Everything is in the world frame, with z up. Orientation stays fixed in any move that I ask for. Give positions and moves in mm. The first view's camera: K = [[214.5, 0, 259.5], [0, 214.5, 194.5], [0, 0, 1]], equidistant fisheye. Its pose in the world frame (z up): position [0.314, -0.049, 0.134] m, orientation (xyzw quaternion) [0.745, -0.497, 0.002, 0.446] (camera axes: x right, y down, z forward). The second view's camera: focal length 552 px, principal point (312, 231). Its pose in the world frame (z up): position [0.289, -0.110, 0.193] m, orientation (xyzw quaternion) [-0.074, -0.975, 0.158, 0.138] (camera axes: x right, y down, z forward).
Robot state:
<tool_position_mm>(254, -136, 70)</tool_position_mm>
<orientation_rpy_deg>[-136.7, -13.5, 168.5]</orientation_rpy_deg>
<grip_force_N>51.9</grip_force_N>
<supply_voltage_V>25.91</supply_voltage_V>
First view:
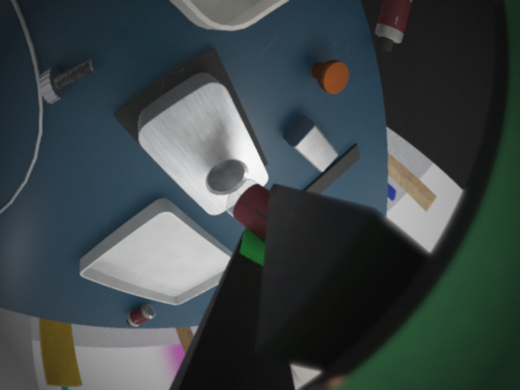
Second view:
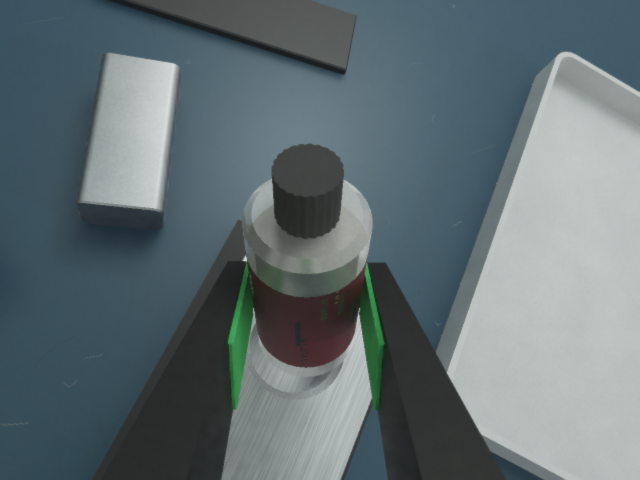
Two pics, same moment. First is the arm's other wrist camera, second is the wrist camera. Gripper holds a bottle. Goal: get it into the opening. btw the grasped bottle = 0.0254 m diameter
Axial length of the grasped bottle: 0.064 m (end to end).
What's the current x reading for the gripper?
254
